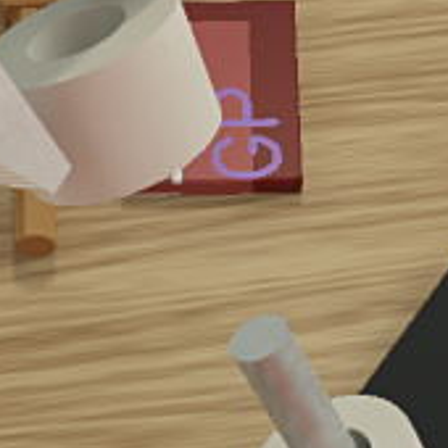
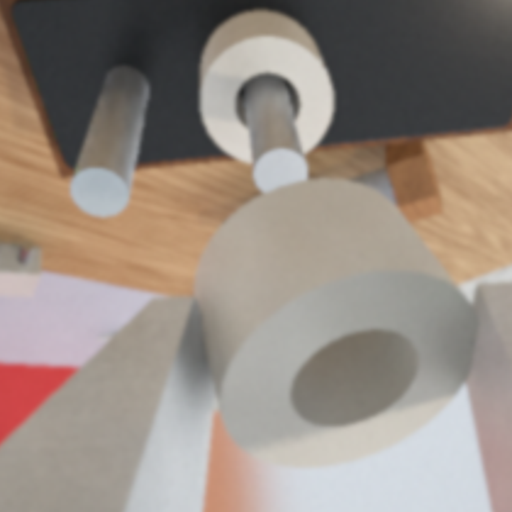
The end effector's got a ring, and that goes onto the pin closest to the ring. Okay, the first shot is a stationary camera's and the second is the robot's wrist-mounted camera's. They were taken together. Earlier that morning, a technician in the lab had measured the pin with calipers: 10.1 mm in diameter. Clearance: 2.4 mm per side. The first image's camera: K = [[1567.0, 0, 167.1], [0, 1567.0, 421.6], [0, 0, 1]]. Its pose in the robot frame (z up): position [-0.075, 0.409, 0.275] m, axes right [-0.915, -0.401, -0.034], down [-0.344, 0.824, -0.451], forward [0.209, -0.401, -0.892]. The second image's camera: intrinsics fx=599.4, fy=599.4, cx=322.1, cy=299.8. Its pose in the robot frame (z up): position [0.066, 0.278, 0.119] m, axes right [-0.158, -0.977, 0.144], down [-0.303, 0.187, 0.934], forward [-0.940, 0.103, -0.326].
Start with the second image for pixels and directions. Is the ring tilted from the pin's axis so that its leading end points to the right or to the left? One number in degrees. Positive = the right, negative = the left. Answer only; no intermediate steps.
-9
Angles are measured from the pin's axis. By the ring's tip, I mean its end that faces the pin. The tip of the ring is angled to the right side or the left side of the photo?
It is angled to the left side.
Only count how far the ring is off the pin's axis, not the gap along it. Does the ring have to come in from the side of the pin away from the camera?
No
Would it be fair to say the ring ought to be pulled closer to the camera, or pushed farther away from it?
pushed
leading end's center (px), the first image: (124, 148)
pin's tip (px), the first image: (258, 337)
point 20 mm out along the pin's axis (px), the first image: (206, 248)
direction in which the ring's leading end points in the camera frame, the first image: [0.34, 0.75, 0.57]
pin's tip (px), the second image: (280, 173)
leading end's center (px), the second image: (307, 279)
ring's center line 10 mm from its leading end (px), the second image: (331, 328)
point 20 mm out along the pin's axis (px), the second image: (292, 234)
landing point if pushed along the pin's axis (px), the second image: (280, 145)
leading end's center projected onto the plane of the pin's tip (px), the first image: (233, 329)
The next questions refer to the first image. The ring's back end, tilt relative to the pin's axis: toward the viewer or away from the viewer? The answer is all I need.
away
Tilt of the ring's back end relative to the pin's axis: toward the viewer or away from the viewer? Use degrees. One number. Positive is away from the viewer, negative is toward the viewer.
5
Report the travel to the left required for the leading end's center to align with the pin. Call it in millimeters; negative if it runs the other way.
-2.8
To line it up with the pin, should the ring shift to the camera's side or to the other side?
the camera's side
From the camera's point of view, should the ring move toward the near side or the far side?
Toward the near side.
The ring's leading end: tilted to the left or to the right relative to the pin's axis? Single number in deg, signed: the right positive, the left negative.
-7
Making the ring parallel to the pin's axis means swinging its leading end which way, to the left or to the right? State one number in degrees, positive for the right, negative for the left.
7
